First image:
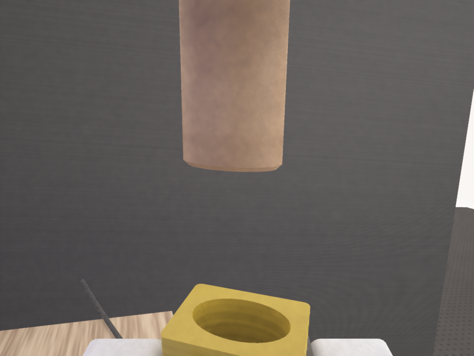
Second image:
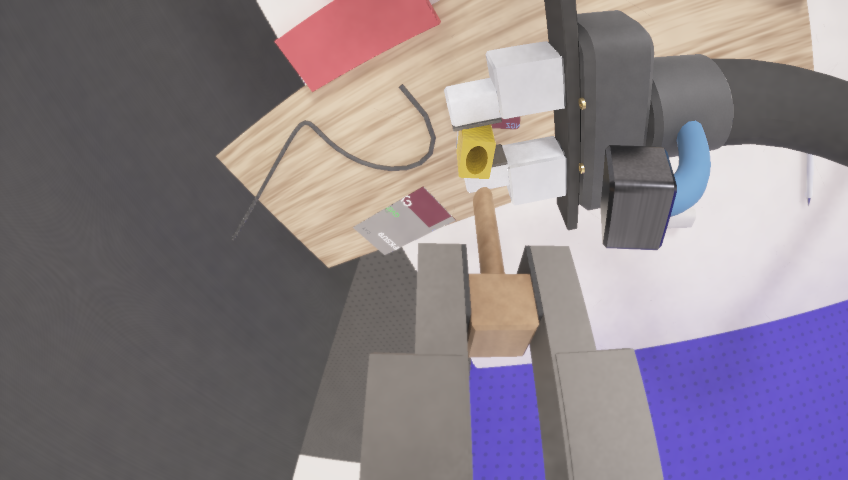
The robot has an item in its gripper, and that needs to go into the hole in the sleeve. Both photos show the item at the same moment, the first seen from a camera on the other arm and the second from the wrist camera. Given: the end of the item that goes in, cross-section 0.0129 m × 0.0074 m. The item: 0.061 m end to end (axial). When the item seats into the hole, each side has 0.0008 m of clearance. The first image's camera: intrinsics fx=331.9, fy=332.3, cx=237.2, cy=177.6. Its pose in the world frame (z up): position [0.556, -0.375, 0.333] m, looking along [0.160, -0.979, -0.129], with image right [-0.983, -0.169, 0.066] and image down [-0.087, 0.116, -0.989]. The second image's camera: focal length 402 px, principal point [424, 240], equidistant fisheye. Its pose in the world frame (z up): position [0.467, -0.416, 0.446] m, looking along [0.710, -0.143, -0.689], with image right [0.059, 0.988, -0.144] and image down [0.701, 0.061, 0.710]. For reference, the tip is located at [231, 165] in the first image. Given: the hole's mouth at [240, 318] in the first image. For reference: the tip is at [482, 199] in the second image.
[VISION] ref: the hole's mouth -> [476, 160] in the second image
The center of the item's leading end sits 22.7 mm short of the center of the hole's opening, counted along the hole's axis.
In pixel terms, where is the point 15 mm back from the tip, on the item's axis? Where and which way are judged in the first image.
[232, 40]

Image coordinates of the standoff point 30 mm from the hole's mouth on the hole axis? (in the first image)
[245, 107]

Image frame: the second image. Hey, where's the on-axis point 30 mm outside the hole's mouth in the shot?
[483, 209]

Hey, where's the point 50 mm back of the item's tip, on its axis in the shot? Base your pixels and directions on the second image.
[496, 312]

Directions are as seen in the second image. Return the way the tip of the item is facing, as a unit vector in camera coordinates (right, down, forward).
[0.01, -0.73, 0.68]

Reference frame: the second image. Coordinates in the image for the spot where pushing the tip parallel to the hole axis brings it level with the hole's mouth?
[477, 163]

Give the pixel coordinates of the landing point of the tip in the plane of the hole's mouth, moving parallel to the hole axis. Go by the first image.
[229, 318]

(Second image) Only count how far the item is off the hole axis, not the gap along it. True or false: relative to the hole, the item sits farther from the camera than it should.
True

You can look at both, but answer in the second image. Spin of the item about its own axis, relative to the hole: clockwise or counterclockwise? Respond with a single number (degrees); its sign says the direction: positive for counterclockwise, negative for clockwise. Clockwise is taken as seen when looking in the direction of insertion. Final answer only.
1

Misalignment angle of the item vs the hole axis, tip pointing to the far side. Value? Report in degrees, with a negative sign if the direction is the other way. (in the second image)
0

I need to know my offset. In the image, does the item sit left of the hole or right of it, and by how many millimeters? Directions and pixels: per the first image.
Left of it, 1.6 mm

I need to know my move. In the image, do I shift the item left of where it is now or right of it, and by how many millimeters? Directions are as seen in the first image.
Right of it, 1.6 mm
